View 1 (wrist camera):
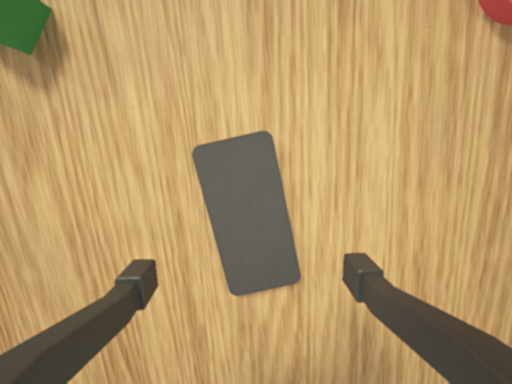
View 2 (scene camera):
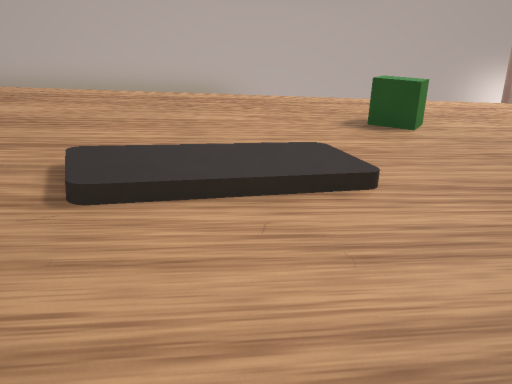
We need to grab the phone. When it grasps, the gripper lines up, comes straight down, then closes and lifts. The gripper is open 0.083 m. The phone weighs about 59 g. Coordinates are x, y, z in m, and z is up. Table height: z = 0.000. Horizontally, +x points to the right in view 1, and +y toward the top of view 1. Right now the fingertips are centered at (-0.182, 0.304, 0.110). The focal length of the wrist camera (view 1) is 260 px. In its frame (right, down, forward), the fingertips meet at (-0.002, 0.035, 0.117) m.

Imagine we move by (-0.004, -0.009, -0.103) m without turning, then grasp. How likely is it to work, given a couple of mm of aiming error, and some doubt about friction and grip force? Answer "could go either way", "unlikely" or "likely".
could go either way
